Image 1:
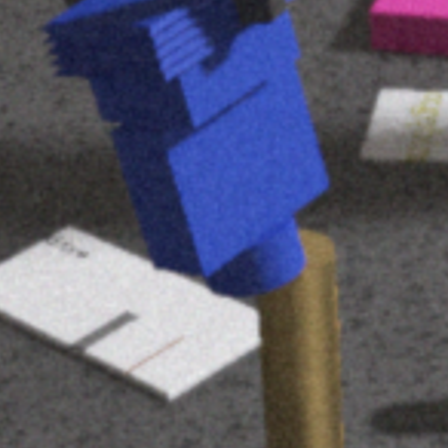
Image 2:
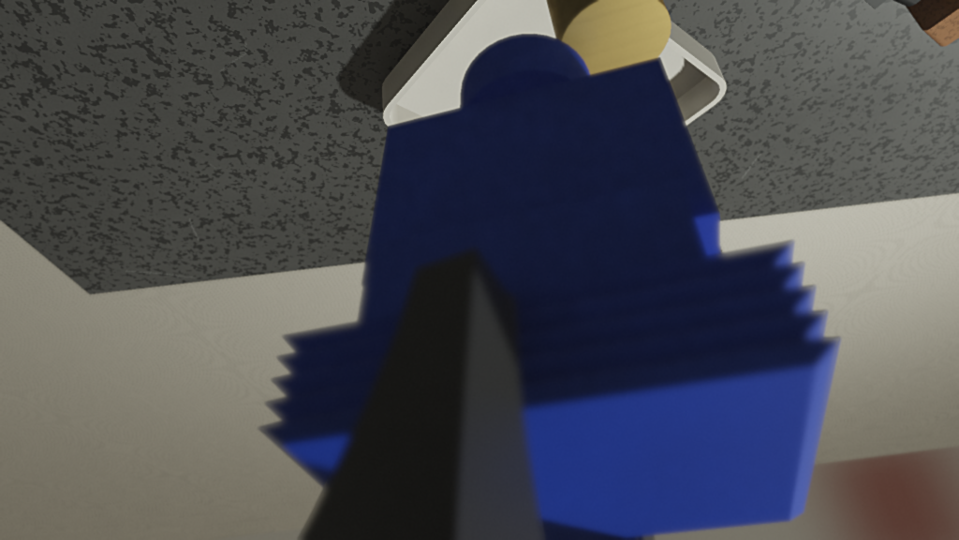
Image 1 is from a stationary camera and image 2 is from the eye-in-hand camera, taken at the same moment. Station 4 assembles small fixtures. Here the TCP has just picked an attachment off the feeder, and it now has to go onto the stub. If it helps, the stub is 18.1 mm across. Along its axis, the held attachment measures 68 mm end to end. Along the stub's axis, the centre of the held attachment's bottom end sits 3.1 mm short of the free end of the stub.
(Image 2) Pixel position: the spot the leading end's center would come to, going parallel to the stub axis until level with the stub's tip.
(523, 81)

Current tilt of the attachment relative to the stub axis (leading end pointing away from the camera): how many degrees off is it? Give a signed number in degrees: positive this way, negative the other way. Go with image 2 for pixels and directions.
13

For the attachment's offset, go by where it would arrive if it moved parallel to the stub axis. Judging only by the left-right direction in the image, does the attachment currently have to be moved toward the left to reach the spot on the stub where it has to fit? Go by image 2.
No

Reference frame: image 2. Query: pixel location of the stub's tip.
(615, 42)

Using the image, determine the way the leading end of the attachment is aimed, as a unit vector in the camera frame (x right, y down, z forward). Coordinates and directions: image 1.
[0.28, 0.86, 0.42]

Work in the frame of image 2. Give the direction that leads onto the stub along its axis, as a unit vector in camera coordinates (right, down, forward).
[-0.11, -0.85, 0.51]

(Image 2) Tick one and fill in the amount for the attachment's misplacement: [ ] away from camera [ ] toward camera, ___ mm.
Away from camera, 2.1 mm

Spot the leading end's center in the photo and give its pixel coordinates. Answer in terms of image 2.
(525, 94)

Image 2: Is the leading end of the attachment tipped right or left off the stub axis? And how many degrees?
2° right

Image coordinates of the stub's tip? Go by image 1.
(293, 250)

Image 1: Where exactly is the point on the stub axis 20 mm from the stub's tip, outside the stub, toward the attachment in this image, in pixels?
(289, 171)

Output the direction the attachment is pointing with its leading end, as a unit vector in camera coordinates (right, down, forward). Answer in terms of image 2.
[0.00, -0.74, 0.68]

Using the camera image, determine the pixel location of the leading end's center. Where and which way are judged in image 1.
(256, 274)

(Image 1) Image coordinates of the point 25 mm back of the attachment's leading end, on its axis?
(225, 170)

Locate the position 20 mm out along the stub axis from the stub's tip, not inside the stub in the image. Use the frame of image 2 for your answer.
(644, 133)

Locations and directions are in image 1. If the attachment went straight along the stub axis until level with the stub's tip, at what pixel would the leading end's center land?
(257, 286)
